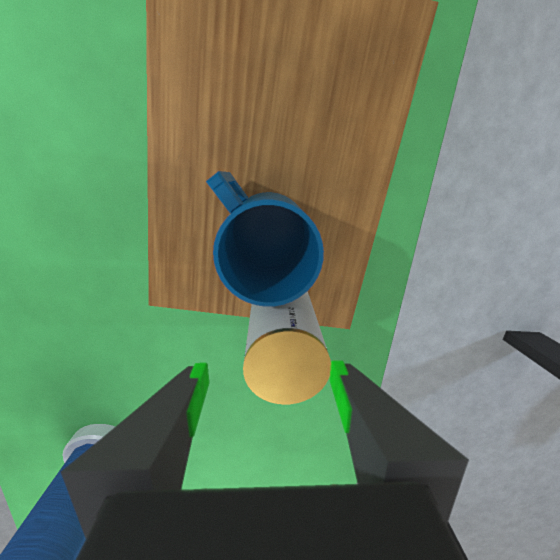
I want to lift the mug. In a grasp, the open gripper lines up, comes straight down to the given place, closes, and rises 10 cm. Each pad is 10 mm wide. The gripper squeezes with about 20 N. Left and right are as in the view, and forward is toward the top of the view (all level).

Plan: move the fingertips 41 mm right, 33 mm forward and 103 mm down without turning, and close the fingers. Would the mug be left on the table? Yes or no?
No

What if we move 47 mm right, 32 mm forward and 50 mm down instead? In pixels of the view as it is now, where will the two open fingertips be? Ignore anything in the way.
(293, 278) and (388, 278)

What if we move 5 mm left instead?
(198, 373) and (320, 371)
